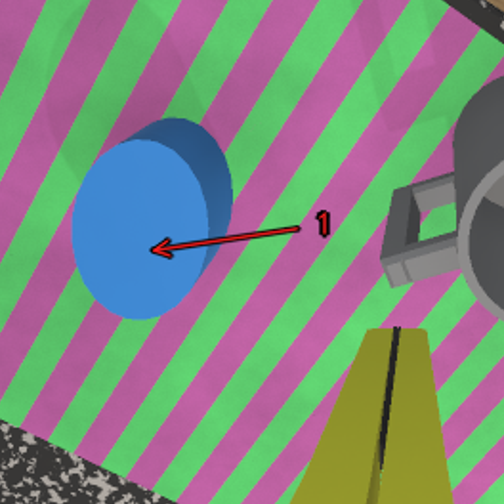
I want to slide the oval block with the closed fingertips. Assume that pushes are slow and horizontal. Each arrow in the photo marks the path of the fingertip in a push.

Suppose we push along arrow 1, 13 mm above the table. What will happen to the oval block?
It slides, and turns clockwise by about 40° (seen from above).
